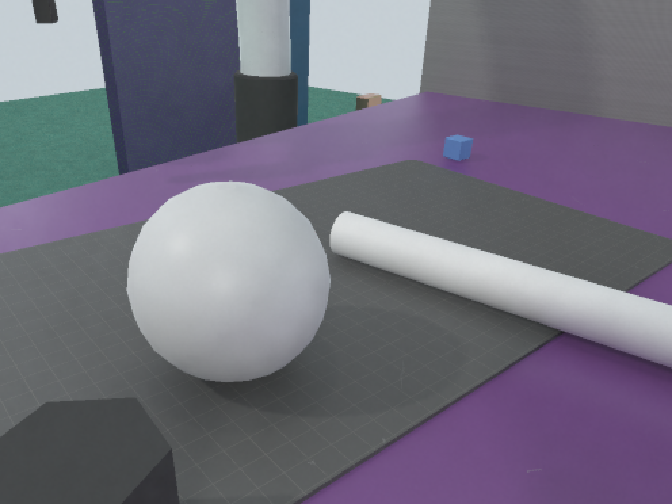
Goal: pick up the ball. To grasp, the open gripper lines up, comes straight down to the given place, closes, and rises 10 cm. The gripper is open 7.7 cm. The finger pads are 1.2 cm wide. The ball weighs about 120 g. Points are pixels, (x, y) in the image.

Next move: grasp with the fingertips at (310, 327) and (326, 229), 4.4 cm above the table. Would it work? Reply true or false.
false
